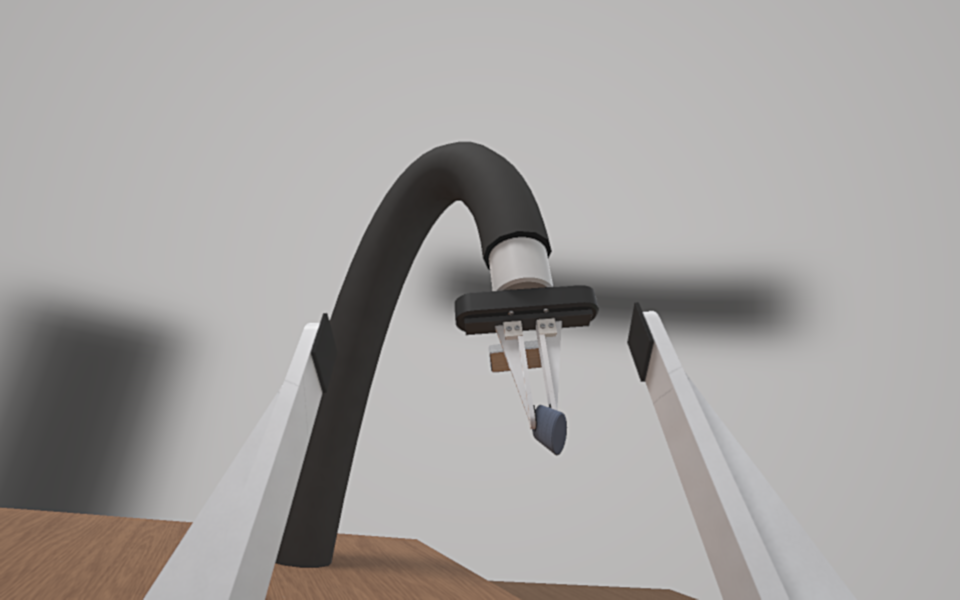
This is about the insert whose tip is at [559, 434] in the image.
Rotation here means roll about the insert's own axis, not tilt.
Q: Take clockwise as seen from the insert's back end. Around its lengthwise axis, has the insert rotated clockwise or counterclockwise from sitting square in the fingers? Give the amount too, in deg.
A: 12° counterclockwise

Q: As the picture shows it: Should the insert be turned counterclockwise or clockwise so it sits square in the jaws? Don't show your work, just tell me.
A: Counterclockwise
